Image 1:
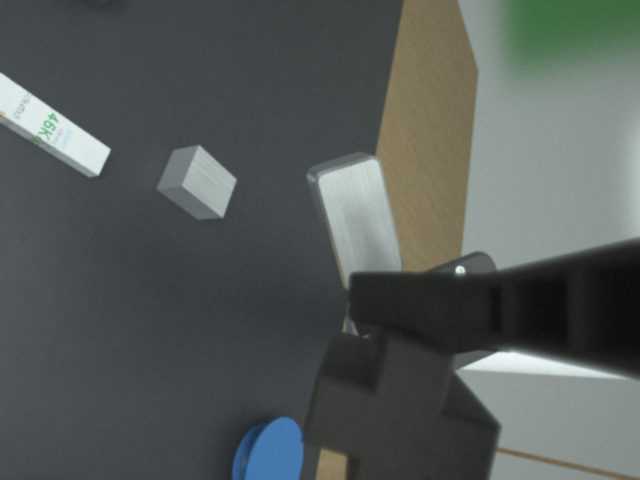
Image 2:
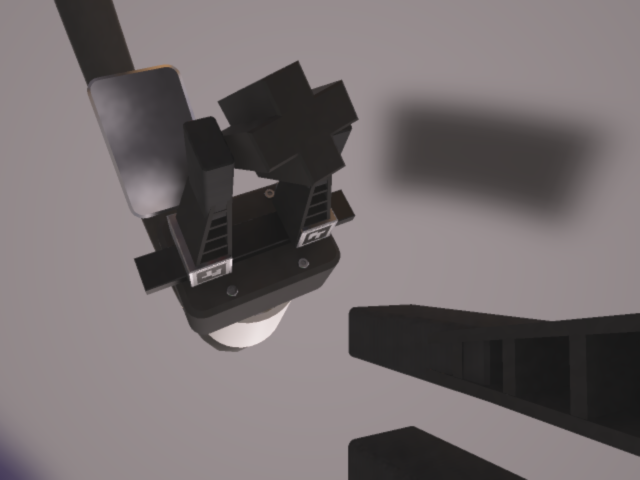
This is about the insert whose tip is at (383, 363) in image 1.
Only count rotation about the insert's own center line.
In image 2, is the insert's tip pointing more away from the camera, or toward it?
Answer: toward

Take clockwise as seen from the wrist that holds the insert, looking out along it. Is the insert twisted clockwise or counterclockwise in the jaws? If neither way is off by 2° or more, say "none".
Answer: clockwise

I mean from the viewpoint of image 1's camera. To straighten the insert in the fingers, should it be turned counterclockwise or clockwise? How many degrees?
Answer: counterclockwise, 13°

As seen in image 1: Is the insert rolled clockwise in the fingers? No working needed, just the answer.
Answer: yes
